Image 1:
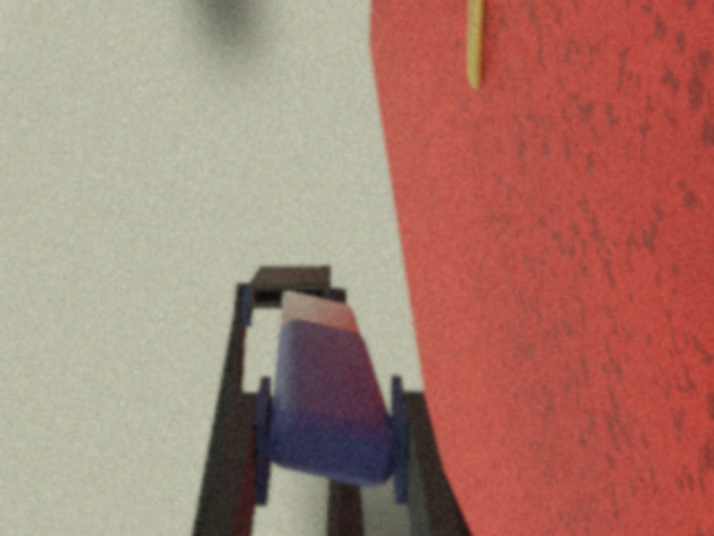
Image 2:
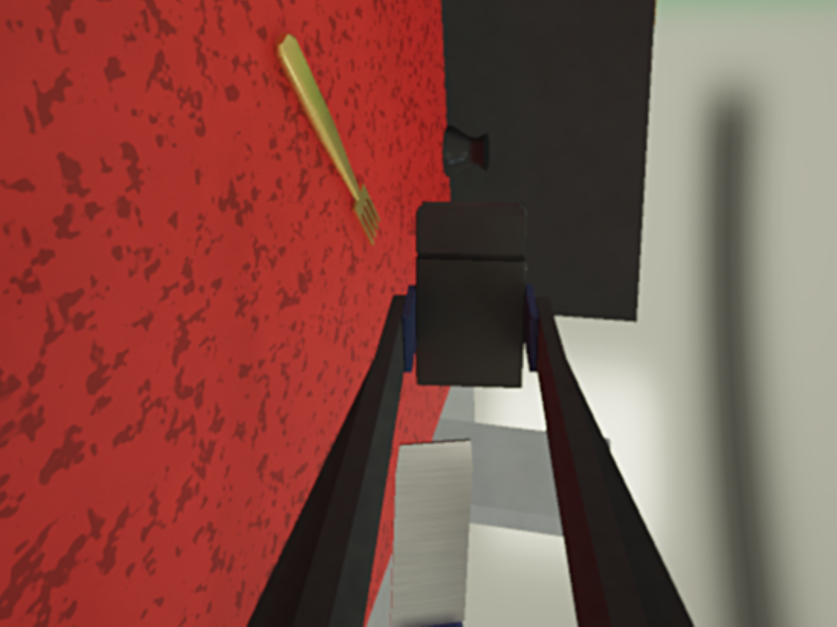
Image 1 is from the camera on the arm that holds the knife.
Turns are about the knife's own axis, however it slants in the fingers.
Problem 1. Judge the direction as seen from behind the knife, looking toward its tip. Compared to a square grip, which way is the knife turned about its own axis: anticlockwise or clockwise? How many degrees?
Clockwise, 14°
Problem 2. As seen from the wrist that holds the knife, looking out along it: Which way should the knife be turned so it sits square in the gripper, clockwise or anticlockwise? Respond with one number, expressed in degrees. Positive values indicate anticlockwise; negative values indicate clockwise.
+14
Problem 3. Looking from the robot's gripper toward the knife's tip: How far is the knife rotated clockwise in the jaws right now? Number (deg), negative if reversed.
+14
